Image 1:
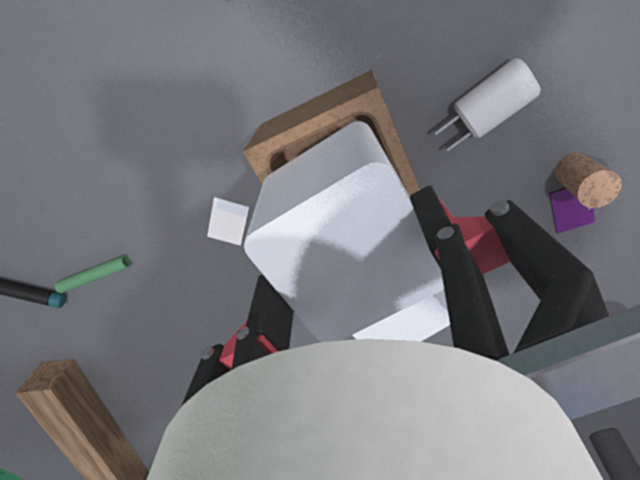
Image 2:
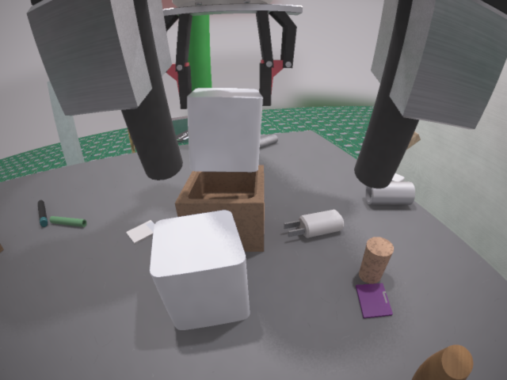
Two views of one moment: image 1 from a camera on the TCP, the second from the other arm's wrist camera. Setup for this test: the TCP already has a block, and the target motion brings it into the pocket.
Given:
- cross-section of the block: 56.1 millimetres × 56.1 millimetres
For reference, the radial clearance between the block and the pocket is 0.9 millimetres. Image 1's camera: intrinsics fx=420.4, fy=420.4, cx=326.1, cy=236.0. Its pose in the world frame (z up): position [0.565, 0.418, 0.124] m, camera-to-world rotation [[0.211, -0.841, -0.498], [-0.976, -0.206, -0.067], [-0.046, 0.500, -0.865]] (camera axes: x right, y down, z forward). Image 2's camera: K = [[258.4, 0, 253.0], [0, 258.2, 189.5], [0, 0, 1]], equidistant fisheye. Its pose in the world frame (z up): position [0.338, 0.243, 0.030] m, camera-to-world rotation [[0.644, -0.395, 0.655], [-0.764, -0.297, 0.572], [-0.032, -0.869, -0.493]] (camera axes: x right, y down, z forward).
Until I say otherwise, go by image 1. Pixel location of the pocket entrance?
[338, 185]
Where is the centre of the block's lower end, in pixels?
[340, 199]
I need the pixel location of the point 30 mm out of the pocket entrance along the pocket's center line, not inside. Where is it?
[337, 210]
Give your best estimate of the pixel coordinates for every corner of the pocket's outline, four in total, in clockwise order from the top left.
[263, 159], [368, 110], [410, 209], [314, 247]
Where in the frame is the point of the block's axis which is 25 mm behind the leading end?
[344, 221]
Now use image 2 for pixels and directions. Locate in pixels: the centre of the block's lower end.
[224, 158]
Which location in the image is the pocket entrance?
[223, 181]
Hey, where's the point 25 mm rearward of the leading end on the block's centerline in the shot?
[224, 131]
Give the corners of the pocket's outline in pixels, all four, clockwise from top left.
[200, 169], [256, 167], [253, 197], [185, 197]
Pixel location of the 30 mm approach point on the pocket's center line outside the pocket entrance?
[221, 151]
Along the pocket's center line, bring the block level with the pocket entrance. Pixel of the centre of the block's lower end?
[226, 180]
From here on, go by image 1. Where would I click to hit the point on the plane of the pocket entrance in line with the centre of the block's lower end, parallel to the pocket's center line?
[341, 180]
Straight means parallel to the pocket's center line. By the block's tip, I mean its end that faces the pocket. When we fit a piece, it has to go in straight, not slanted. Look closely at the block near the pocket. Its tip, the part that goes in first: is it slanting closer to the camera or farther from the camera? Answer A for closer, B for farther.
B
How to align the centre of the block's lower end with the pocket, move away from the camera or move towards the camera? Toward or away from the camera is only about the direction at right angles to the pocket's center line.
away
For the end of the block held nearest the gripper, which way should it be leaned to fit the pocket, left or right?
left
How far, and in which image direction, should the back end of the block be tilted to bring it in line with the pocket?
4° to the left
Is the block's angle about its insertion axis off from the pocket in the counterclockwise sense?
Yes.
